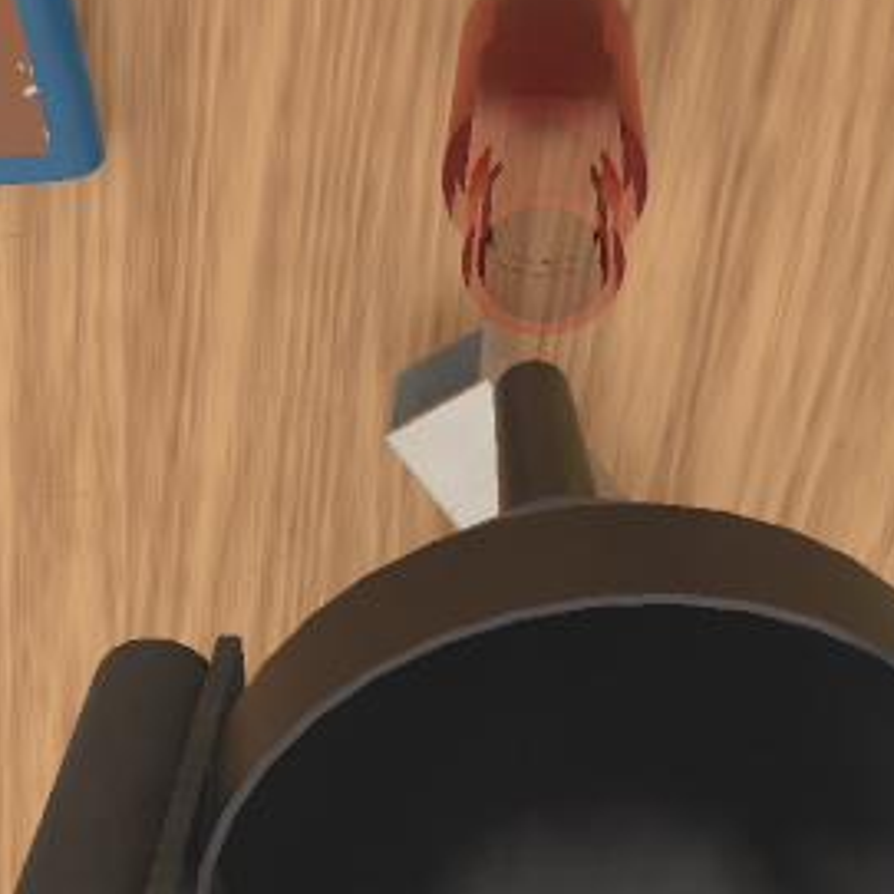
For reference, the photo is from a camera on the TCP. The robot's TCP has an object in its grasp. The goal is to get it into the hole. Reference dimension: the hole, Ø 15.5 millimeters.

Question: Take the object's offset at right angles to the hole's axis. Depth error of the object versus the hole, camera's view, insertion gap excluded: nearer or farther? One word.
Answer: farther
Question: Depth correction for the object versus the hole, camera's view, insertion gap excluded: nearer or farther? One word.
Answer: nearer
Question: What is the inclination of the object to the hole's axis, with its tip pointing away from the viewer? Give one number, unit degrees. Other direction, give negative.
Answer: -1
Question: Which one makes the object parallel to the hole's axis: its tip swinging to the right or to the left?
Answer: Right
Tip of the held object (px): [532, 393]
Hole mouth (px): [543, 265]
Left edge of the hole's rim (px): [477, 263]
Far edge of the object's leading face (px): [531, 426]
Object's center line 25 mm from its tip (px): [554, 535]
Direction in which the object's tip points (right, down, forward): [-0.10, -0.48, 0.87]
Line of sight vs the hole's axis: 27 degrees
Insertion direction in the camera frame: [0.00, -0.47, 0.88]
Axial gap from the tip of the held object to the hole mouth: 2.59 cm
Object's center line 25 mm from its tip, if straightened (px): [528, 533]
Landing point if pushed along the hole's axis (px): [535, 278]
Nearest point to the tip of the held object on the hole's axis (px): [540, 379]
